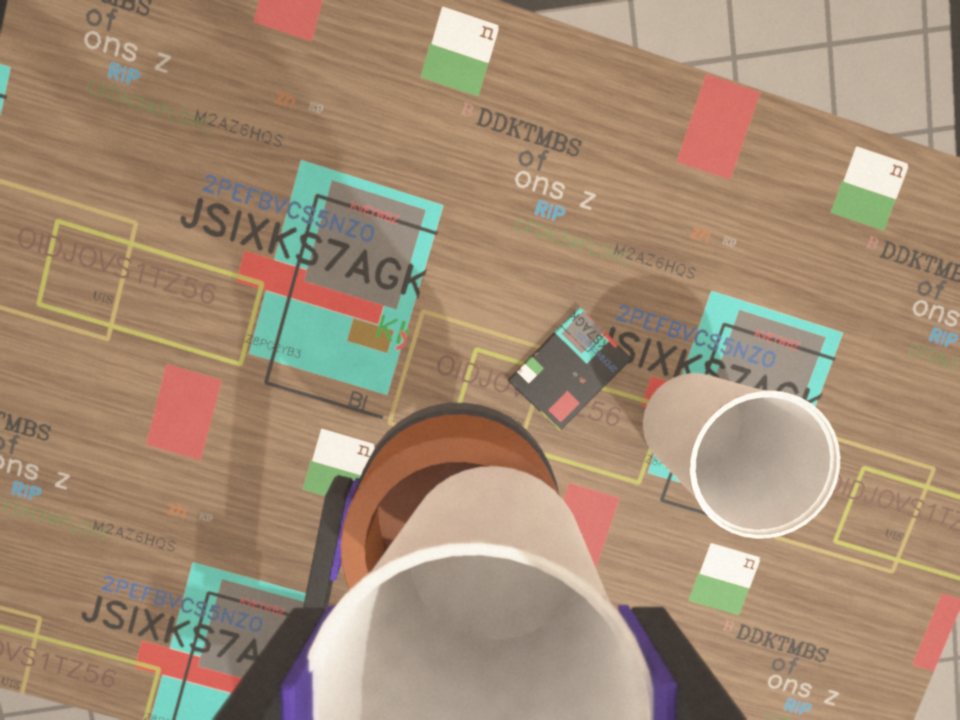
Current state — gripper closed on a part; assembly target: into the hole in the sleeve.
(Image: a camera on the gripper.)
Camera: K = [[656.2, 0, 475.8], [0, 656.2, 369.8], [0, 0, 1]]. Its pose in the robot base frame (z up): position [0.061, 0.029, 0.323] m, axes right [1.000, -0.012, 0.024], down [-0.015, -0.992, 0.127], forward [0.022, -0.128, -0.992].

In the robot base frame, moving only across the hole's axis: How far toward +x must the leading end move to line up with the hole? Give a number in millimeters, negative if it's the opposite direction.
-10.3
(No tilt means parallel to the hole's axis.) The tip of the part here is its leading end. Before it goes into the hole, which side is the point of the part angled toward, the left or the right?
It's angled toward the right.
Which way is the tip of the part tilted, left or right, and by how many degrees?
Right, 5 degrees
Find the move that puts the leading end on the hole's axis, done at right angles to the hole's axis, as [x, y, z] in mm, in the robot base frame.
[-10.3, -0.3, 0.0]
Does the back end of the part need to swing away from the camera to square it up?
Yes
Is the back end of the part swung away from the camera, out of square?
No
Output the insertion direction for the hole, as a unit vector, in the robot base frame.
[0.00, 0.00, -1.00]
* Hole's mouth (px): (457, 551)
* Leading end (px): (493, 554)
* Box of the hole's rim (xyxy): [365, 462, 548, 637]
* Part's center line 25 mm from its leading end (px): (489, 588)
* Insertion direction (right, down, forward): [-0.02, -0.13, 0.99]
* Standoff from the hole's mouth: 3.4 mm
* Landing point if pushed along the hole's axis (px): (492, 549)
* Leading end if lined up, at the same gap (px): (457, 556)
